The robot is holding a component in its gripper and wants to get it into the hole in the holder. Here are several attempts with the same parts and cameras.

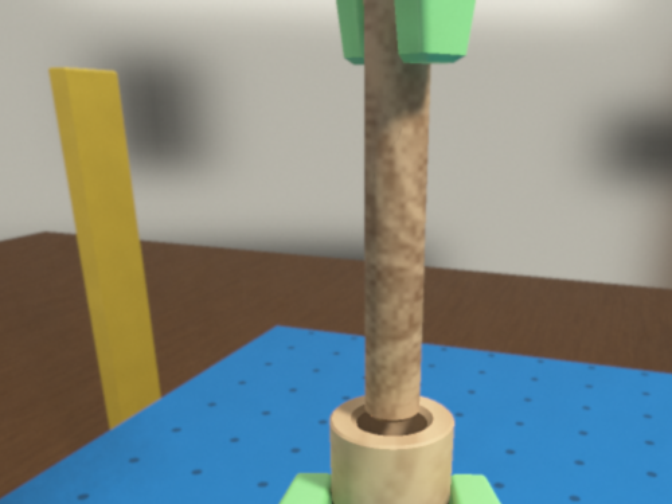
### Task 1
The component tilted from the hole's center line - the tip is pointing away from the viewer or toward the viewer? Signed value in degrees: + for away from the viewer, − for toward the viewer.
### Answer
0

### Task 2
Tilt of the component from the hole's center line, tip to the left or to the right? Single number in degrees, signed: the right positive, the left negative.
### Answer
0

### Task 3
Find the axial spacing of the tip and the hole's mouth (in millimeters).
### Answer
1 mm

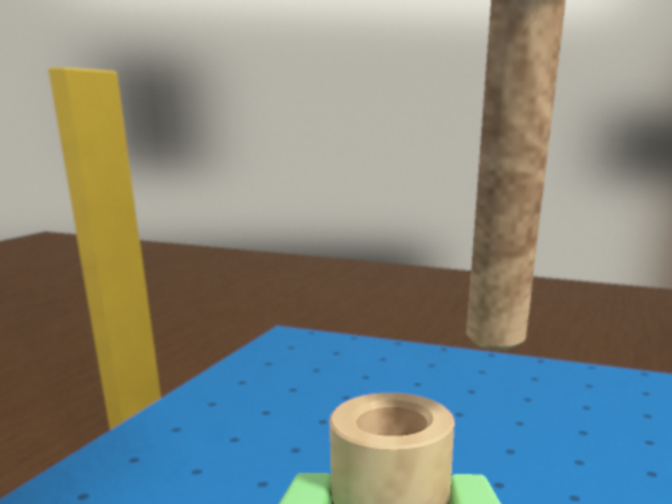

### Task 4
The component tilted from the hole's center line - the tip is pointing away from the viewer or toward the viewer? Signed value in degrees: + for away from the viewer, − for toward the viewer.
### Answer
5

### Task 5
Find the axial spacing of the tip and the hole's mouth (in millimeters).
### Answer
15 mm

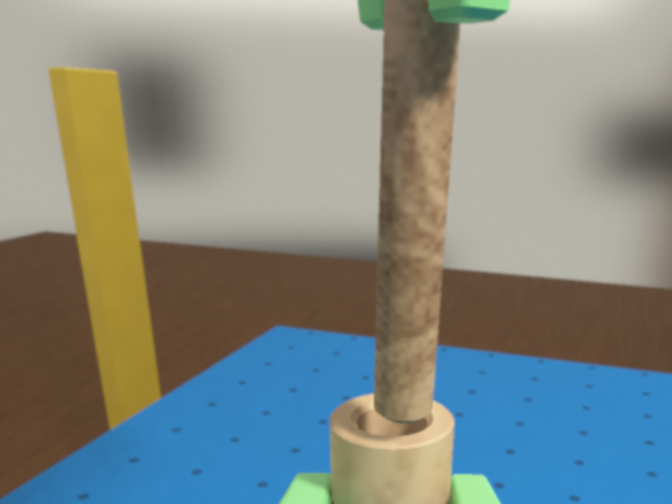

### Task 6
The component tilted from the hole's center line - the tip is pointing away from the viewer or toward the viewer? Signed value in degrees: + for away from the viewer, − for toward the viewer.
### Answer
4

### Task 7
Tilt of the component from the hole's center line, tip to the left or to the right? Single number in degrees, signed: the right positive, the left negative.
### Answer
-1

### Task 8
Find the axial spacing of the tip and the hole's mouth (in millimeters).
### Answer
4 mm

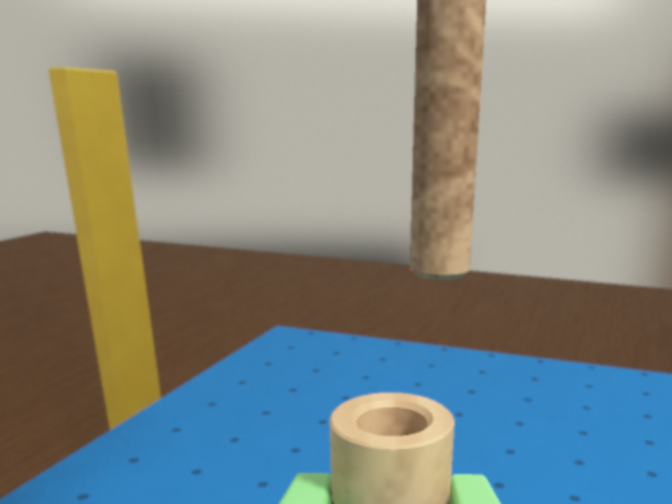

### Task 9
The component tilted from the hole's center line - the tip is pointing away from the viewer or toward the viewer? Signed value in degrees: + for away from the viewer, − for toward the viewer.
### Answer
-1

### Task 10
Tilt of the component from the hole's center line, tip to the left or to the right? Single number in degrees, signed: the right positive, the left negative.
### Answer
0

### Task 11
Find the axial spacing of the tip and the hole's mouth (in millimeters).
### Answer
24 mm

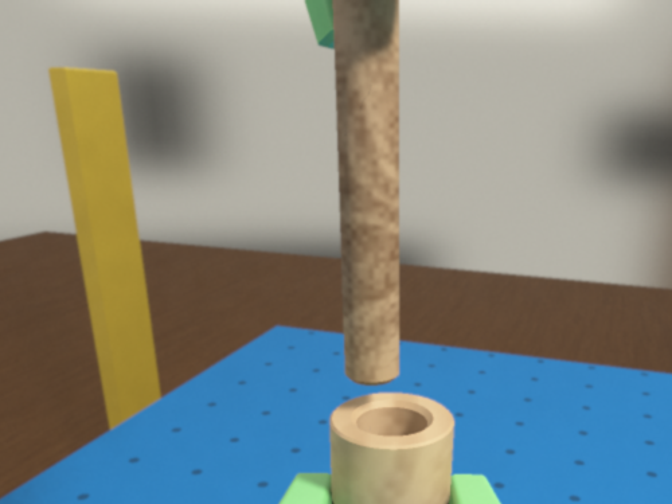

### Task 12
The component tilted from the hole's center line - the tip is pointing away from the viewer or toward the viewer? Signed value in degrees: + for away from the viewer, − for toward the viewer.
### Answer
-2

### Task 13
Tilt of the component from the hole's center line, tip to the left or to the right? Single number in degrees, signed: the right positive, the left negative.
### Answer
1

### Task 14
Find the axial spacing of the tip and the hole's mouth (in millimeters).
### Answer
6 mm

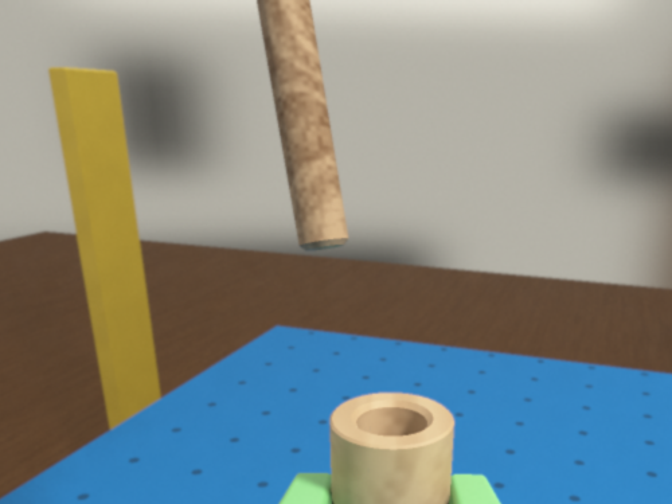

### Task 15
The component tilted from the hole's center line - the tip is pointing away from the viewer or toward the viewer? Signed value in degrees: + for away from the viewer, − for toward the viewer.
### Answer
-16

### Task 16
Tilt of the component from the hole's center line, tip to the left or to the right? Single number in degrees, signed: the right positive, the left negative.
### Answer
9

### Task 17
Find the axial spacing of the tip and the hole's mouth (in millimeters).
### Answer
23 mm

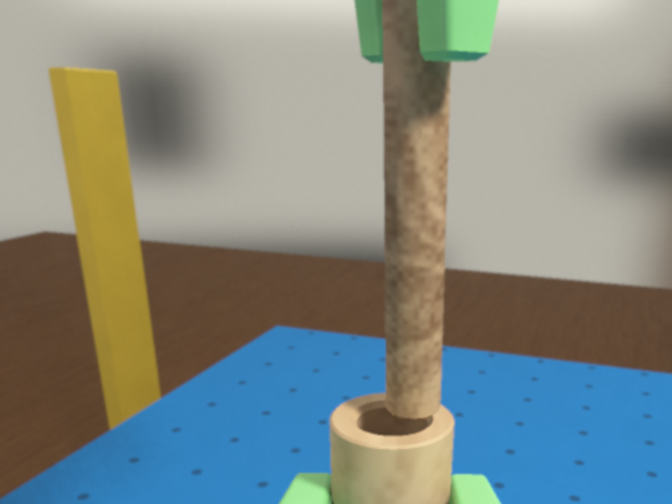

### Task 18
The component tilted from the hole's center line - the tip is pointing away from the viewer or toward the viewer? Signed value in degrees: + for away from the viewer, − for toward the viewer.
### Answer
2

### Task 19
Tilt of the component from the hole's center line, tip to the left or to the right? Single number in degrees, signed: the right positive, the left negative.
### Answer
1

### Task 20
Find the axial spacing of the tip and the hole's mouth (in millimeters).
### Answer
1 mm

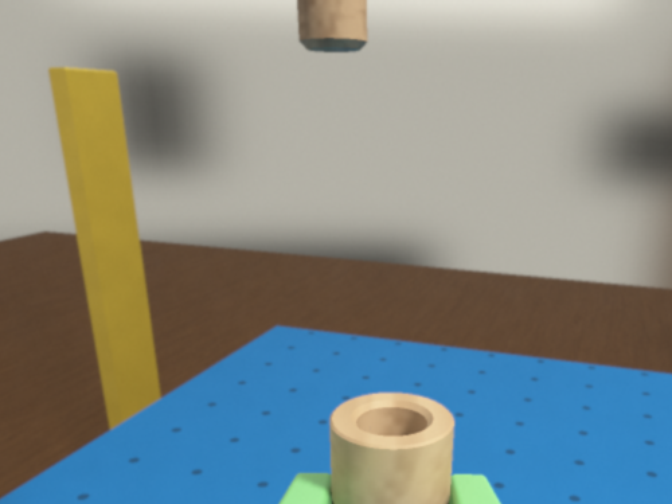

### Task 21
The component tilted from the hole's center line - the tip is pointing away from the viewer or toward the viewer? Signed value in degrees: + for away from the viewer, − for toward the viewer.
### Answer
-2

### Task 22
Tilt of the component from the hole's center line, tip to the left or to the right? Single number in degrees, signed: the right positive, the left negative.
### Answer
1

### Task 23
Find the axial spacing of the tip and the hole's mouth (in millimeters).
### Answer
53 mm
